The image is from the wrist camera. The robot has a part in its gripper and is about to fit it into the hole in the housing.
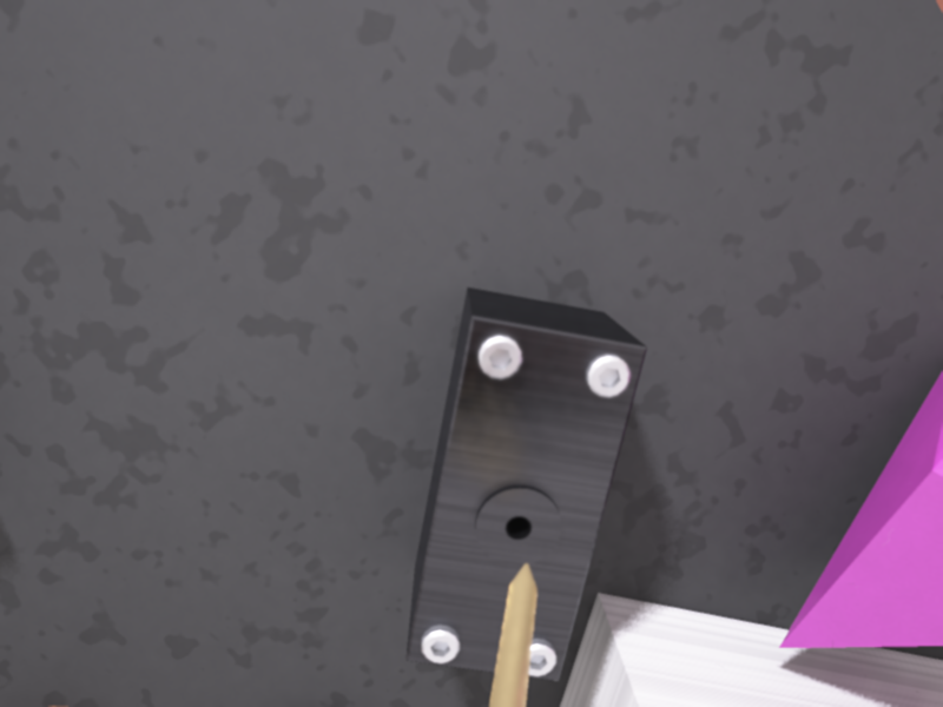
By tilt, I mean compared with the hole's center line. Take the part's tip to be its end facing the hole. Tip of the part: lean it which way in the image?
Left

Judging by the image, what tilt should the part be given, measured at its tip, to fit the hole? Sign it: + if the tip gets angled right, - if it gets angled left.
-11°

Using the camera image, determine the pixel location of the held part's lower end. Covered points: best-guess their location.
(526, 565)

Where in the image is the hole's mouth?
(518, 528)

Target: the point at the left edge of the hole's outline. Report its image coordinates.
(505, 530)

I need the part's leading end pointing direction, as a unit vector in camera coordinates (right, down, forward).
[0.16, -0.28, 0.95]

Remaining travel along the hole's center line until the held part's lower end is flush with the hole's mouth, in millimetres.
12 mm

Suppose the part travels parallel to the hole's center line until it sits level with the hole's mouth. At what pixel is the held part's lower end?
(518, 524)
